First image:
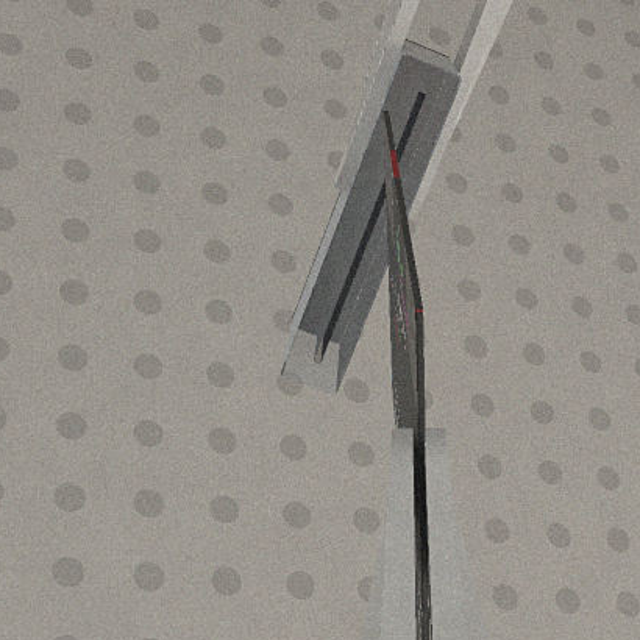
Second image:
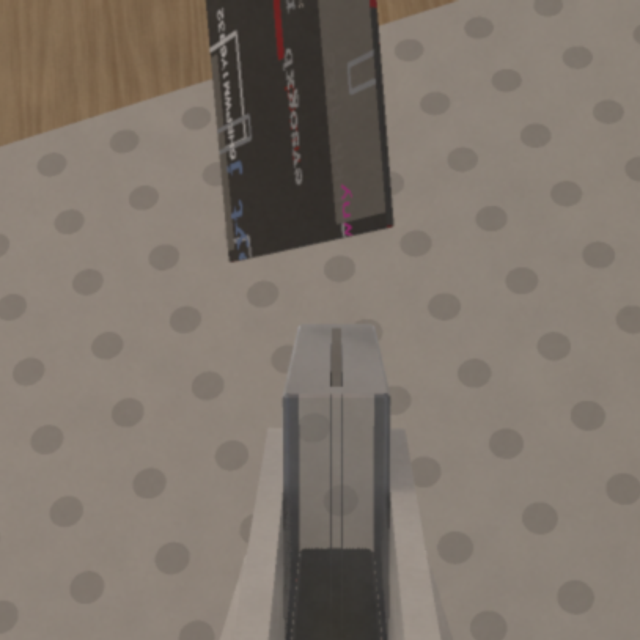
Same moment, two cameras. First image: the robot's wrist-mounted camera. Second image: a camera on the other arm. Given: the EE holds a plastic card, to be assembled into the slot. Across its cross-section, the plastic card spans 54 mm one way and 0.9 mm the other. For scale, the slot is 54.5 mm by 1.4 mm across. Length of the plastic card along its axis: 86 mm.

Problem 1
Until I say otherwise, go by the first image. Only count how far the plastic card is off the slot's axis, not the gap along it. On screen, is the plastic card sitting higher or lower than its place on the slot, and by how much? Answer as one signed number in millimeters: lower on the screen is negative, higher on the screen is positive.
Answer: -2.4 mm
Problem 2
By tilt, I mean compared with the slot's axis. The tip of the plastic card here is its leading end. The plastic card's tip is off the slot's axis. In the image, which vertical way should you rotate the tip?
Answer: Down
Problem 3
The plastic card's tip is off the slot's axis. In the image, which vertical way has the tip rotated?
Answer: Up
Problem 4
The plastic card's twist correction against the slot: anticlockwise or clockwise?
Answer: The twist correction is clockwise.
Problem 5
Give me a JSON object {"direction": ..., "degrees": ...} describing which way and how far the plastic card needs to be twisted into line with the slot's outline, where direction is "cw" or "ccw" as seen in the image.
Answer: {"direction": "cw", "degrees": 23}
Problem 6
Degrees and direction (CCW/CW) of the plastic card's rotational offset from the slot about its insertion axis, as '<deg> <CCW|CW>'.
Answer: 23 CCW
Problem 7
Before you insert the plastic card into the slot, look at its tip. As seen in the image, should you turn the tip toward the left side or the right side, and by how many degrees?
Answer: The right side, 2 degrees
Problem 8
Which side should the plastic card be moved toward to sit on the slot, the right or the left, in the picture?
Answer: left
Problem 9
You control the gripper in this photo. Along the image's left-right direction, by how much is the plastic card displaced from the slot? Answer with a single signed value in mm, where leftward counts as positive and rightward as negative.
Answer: -4.1 mm
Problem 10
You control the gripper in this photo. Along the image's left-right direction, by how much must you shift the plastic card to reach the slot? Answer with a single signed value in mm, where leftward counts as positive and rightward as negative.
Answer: +4.1 mm
